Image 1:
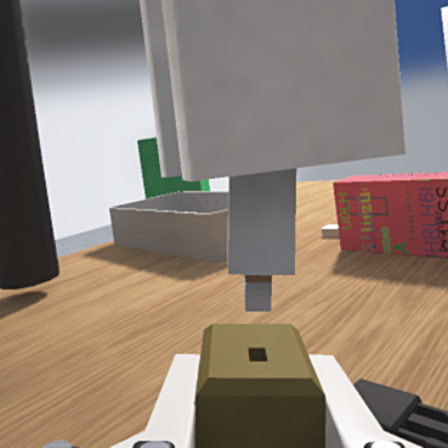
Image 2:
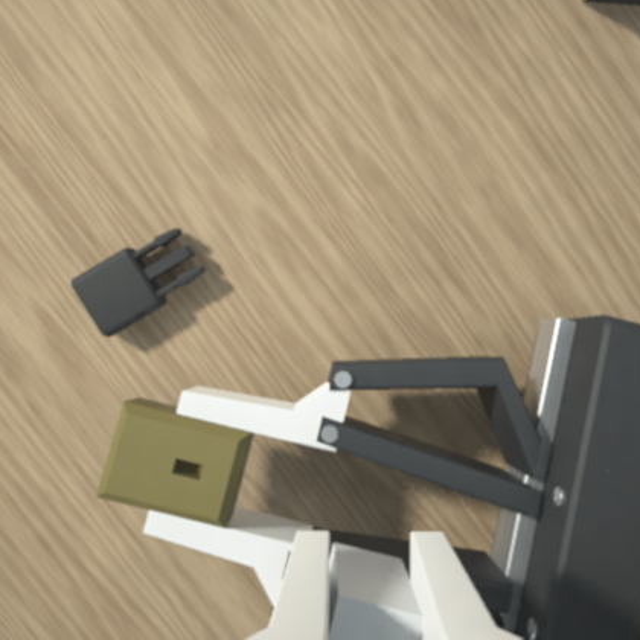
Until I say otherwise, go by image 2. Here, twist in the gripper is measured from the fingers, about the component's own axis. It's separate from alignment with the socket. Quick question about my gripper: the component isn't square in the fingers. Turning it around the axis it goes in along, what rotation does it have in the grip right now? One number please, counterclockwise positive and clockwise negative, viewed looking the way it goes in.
-13°

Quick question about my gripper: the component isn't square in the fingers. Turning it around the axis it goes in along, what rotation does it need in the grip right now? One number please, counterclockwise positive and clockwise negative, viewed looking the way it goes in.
13°

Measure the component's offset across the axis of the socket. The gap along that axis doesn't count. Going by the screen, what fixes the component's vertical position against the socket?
Bring it higher

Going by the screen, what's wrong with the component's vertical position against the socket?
It's low

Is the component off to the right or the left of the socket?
It's off to the right.

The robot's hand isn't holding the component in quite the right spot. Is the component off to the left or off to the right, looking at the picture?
It's off to the right.

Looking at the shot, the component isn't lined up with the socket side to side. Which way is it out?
Right
